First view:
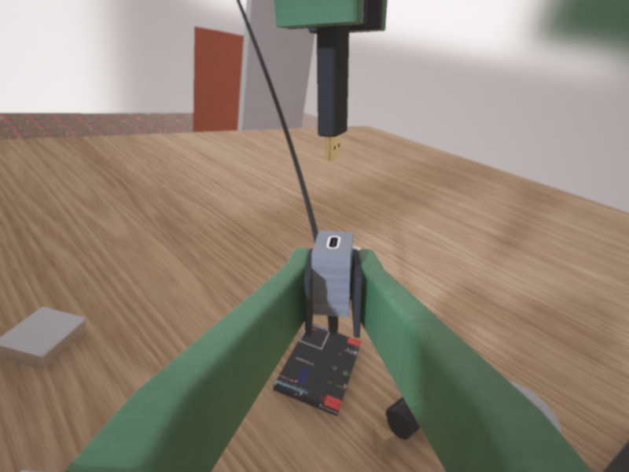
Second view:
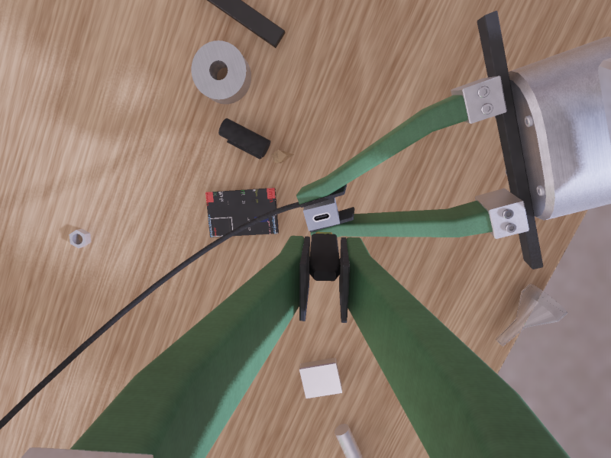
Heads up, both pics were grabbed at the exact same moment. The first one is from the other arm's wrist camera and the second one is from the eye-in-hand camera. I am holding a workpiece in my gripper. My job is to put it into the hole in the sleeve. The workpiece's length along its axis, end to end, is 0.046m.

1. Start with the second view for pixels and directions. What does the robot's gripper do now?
Twist the workpiece 15° anticlockwise, as seen from its back end. Move the workpiece 2 mm to the left. Then guide it straight in.
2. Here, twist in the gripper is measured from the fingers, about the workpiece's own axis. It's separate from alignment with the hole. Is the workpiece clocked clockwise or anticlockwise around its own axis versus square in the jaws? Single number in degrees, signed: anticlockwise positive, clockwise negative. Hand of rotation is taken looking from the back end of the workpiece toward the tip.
0
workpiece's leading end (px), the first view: x=332, y=157
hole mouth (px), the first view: x=333, y=242
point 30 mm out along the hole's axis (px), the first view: x=334, y=153
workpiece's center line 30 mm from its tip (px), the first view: x=333, y=45
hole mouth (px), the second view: x=321, y=217
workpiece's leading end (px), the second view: x=324, y=234
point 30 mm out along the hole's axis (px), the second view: x=320, y=235
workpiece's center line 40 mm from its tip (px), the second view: x=324, y=268
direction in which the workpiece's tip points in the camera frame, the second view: [0.04, -0.32, 0.95]
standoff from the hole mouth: 29 mm
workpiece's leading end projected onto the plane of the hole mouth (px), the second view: x=324, y=216
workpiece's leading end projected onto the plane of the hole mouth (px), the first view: x=332, y=244
